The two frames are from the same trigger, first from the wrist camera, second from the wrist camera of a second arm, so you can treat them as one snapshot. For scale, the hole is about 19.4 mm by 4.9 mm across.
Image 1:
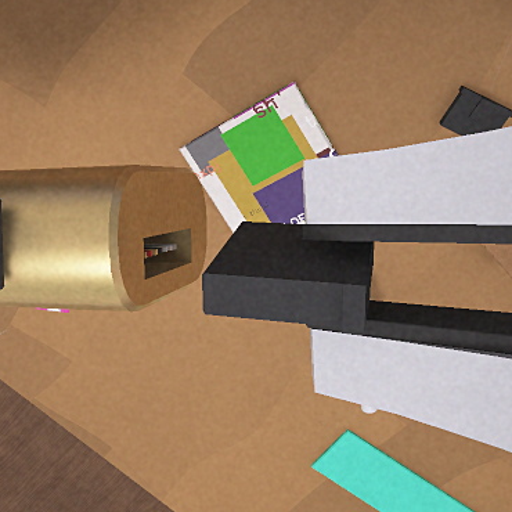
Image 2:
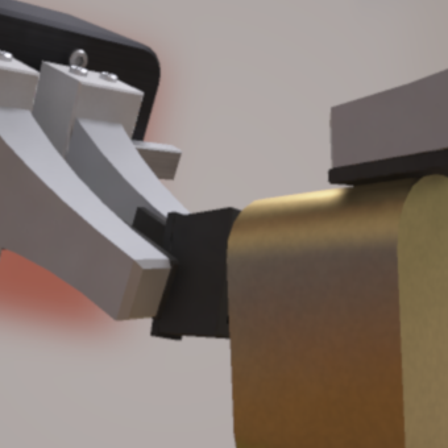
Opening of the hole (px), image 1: (170, 251)
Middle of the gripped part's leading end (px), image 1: (223, 263)
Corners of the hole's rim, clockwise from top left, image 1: (143, 238), (191, 228), (191, 262), (144, 279)
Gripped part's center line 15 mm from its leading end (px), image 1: (361, 272)
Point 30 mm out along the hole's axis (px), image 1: (419, 252)
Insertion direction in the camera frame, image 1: [-0.93, 0.02, 0.38]
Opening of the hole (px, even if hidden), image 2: (284, 335)
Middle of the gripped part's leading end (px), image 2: (235, 273)
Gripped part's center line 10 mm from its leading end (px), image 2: (193, 275)
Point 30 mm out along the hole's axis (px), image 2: (147, 326)
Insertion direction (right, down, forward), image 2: [0.64, -0.03, -0.77]
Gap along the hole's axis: 9.2 mm
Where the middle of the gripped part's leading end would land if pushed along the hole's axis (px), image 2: (284, 271)
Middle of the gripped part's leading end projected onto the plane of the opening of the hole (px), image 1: (147, 262)

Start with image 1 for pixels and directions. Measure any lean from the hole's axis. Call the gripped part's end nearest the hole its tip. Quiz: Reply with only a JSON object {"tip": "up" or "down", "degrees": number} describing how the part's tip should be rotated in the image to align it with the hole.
{"tip": "down", "degrees": 3}

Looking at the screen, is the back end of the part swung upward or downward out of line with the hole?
downward

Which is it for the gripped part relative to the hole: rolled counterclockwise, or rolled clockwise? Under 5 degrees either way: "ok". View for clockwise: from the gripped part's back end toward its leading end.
Counterclockwise

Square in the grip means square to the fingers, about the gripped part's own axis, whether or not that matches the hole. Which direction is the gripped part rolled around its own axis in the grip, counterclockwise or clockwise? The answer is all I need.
Counterclockwise

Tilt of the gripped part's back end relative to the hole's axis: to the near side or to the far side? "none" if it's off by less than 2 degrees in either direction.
none

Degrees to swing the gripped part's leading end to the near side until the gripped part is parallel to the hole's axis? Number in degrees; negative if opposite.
-1

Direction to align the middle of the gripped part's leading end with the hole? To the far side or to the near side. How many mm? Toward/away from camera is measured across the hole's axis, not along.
Far side, 8.5 mm

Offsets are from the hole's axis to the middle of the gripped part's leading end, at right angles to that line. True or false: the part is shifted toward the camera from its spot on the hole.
True
